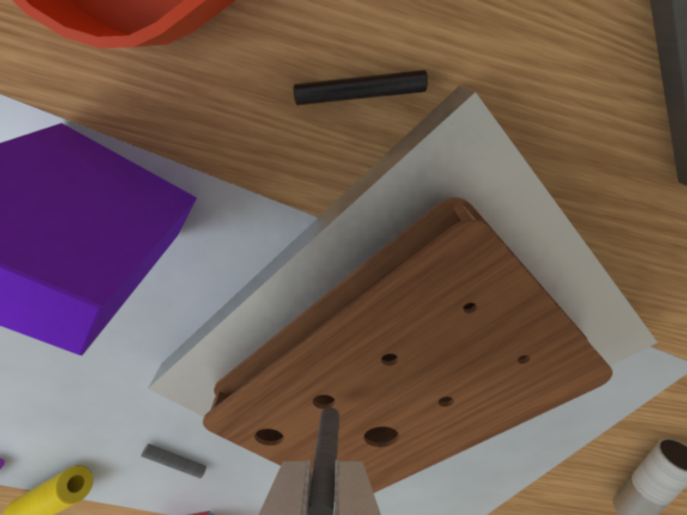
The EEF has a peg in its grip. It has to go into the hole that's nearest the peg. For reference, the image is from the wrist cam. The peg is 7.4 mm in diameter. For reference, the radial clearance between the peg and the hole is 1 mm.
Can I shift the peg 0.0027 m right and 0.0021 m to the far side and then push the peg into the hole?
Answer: No. That move goes the wrong way. Swing the peg's rear end 3 degrees right and 17 degrees to the far side, pivoting on its tip. Move the peg 0.0027 m left and 0.0021 m to the far side. Then push it straight in.
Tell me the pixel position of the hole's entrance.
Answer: [323, 402]
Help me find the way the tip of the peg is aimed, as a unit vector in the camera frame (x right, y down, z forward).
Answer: [0.04, -0.25, 0.97]
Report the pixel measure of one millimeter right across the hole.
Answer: 2.4
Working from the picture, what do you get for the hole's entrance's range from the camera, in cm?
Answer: 15.7 cm
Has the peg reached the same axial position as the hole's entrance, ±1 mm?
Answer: No
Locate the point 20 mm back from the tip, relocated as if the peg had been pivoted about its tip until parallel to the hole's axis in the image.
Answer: [328, 469]
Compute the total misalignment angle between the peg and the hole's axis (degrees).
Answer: 17
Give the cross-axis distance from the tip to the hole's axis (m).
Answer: 0.0034
